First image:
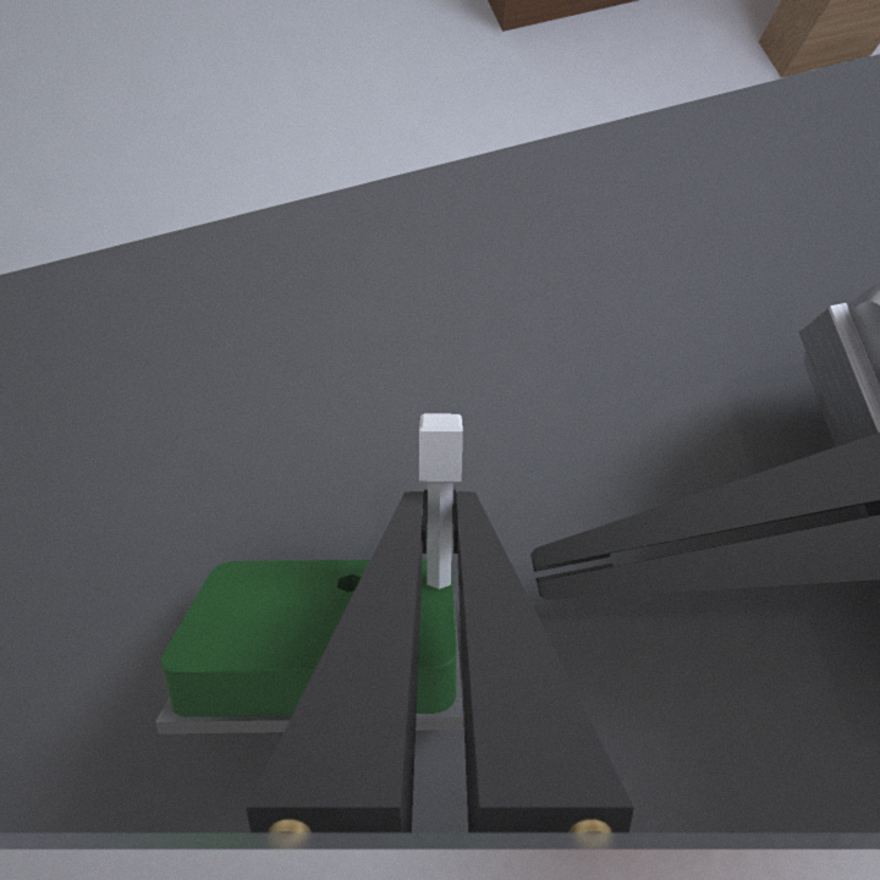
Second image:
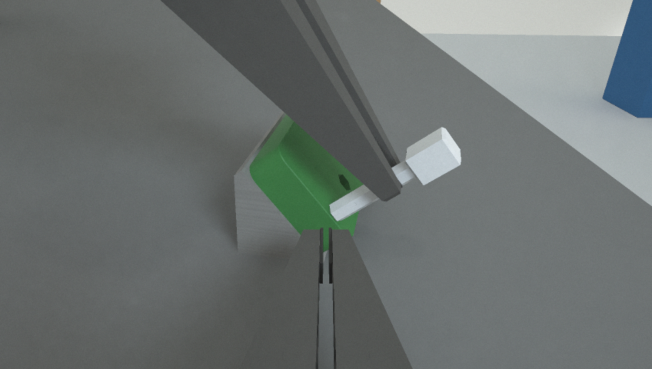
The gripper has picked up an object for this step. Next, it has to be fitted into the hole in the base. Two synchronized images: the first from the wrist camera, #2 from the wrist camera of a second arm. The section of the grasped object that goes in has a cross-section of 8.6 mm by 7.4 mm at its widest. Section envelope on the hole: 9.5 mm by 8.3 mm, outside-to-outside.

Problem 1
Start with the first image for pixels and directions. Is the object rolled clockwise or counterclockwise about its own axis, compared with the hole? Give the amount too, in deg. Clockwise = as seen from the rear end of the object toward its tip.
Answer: clockwise, 1°
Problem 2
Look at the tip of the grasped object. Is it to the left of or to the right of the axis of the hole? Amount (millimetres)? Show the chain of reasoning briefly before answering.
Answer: Tip at [439, 581], hole at [350, 583]
Gap along the axis ≈ 0.2 mm
Pushed straight in, it lands at [439, 582]
Its miss has a component of 88.4 px right
Scale that way ≈ 3.12 px/mm
Offset = 88.4 / 3.12 = 28.3 mm
=> right, 28.3 mm
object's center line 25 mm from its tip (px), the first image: [439, 514]
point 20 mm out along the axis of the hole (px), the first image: [346, 529]
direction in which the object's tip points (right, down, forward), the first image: [-0.01, 0.92, 0.39]
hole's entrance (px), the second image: [344, 182]
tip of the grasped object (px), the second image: [334, 213]
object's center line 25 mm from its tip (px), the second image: [384, 184]
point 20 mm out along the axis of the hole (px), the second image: [379, 160]
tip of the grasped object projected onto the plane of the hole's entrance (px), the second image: [334, 213]
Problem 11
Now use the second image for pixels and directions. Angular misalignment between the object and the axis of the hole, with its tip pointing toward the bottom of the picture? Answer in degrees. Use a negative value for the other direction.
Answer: 0
